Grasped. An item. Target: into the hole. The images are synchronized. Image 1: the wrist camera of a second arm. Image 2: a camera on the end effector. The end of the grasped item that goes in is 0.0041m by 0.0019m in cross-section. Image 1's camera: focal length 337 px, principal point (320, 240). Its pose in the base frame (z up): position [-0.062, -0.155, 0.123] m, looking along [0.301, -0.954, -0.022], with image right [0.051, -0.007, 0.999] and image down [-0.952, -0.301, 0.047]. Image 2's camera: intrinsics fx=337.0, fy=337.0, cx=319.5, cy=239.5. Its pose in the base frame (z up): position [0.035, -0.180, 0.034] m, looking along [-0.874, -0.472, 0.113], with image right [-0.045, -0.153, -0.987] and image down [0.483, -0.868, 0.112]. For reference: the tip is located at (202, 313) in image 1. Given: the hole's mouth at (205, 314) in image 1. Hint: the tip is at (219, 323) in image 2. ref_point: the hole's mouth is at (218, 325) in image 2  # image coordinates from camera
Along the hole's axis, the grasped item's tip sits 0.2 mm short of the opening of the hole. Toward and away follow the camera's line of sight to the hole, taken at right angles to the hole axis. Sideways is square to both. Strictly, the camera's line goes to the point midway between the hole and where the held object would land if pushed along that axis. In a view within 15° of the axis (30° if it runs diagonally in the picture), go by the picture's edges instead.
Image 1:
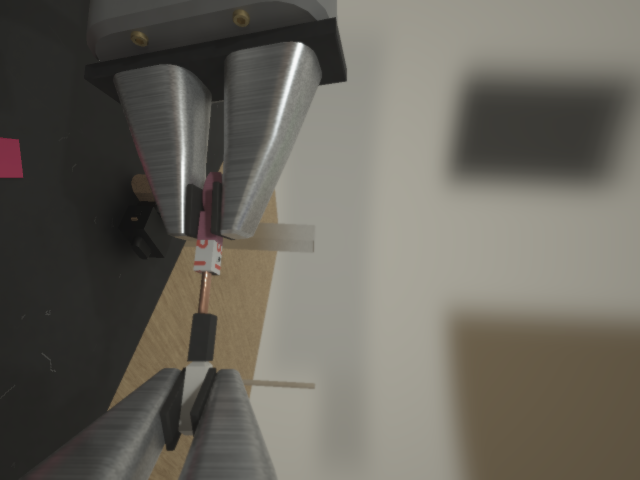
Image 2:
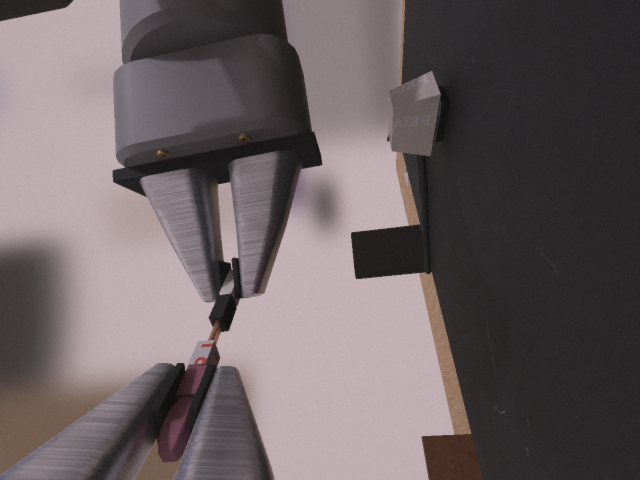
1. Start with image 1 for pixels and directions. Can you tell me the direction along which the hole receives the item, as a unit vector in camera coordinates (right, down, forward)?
[-0.02, 0.95, -0.30]

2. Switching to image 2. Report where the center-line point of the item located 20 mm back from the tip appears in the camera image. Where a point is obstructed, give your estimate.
(201, 368)

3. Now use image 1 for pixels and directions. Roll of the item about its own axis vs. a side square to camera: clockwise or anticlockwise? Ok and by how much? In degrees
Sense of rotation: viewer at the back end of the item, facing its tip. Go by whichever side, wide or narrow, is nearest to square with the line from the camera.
Hard to tell from this view: somewhere between 28 degrees clockwise and 5 degrees anticlockwise. I'd look again from closer, or from another side.

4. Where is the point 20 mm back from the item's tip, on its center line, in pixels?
(209, 248)

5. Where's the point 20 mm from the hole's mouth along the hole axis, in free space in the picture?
(213, 250)

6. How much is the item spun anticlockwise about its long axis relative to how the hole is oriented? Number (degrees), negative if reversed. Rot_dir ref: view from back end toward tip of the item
-4

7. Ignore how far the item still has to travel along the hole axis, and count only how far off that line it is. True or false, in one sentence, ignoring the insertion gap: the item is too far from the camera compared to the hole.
False, it is not too far from the camera.

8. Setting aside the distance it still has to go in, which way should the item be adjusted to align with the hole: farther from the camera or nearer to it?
Farther

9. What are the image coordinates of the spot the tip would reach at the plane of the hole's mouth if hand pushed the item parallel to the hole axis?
(202, 314)

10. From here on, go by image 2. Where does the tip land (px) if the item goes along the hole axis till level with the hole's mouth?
(219, 323)
